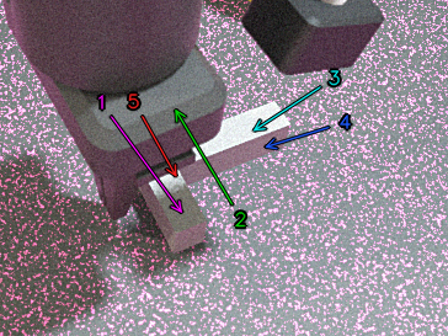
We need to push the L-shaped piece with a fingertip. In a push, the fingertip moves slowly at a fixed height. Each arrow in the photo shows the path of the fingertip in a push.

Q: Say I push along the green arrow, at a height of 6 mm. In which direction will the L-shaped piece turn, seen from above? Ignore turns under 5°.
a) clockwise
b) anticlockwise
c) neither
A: b
